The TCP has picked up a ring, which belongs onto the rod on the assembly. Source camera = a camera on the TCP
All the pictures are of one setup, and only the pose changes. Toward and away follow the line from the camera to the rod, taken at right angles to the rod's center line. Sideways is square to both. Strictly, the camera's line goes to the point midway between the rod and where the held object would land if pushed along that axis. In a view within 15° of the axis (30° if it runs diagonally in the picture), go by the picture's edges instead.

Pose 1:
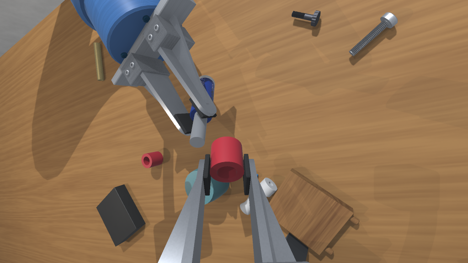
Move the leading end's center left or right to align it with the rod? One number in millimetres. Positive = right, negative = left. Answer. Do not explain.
-18.4
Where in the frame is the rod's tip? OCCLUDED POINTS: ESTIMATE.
[197, 142]
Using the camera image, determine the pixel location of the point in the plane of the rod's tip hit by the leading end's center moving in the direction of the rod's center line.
[226, 141]
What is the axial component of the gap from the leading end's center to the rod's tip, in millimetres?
4.7 mm

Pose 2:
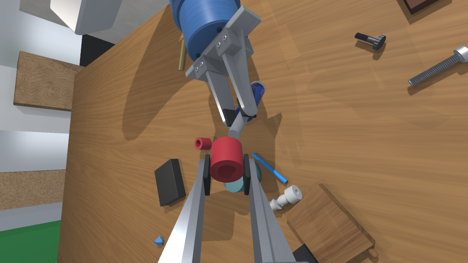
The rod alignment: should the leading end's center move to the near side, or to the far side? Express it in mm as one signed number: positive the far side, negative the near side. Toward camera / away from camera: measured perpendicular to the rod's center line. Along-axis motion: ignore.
14.7
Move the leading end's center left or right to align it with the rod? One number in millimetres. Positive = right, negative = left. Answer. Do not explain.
-0.1
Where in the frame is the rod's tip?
[233, 134]
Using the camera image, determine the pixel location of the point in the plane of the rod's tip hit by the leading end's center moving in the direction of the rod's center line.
[240, 121]
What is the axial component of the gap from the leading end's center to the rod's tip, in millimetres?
28.0 mm

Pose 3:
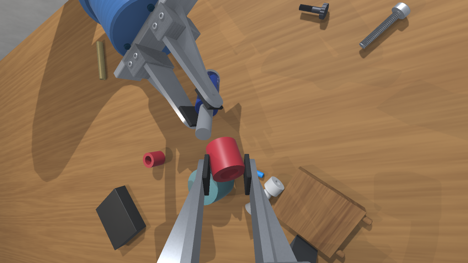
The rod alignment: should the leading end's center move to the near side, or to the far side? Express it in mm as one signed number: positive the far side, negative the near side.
-5.2
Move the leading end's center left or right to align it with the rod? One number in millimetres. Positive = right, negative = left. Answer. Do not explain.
-11.2
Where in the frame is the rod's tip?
[203, 134]
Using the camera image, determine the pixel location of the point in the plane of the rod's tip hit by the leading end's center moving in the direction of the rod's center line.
[221, 142]
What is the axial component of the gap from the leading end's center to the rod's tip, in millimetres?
3.5 mm

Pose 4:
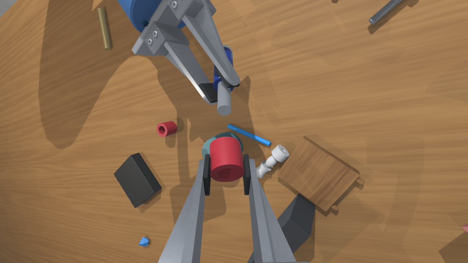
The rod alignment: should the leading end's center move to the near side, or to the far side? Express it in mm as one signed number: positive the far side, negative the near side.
-5.3
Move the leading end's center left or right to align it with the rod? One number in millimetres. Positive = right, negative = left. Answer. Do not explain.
0.0
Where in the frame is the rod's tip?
[224, 110]
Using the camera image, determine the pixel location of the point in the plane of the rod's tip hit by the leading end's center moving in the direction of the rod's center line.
[224, 116]
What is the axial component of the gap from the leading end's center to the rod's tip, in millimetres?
26.1 mm

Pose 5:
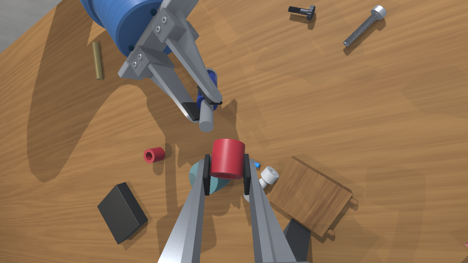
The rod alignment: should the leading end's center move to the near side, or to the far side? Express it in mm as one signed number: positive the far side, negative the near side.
1.7
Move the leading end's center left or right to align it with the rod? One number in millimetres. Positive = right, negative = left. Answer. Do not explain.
-14.3
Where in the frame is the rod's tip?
[206, 126]
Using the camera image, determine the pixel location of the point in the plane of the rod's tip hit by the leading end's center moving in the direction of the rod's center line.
[227, 124]
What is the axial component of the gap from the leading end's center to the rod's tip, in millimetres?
19.1 mm
